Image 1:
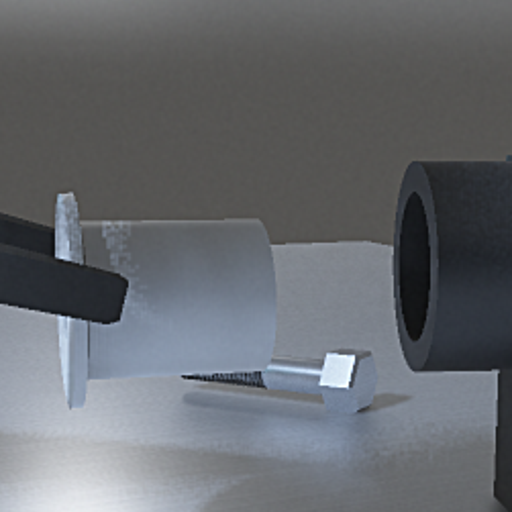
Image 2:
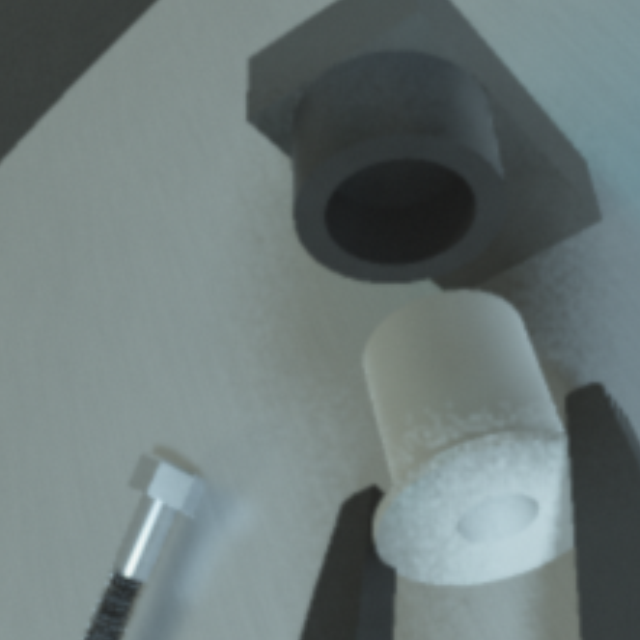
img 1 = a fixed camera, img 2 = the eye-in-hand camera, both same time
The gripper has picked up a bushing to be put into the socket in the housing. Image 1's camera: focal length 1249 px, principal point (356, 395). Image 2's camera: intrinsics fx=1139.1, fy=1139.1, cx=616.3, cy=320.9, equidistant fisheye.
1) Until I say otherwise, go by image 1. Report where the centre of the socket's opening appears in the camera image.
(413, 267)
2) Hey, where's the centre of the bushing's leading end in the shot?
(258, 295)
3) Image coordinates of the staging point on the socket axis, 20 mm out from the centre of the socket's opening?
(305, 268)
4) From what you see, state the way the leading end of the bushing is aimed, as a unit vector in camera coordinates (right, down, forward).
[0.95, -0.05, 0.30]
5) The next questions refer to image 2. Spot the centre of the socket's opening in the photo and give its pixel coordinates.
(400, 214)
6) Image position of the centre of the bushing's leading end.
(444, 349)
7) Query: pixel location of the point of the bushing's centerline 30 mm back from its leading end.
(491, 497)
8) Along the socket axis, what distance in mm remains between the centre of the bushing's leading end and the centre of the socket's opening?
28.8 mm
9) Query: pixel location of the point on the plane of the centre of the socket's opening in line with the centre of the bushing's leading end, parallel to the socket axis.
(426, 221)
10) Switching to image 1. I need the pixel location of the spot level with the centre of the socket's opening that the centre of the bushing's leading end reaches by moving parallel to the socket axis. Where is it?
(416, 293)
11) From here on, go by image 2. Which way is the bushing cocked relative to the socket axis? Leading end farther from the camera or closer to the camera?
Farther
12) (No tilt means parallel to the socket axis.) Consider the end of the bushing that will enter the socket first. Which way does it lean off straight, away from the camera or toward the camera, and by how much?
Away from the camera, 4°
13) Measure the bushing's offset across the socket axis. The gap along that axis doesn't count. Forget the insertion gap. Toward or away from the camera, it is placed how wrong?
Too far away from the camera
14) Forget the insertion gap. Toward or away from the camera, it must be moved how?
Toward the camera
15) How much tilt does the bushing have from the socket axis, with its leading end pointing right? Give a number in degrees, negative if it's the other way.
-7
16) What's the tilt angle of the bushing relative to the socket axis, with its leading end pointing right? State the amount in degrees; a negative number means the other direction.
-7
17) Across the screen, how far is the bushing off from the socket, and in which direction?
4.4 mm to the right
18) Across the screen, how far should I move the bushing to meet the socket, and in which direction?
4.4 mm to the left
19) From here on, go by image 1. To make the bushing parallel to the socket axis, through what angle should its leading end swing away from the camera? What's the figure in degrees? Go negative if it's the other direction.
-8
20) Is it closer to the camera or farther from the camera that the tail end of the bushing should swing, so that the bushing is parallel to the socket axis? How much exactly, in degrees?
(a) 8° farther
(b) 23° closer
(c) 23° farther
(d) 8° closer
a
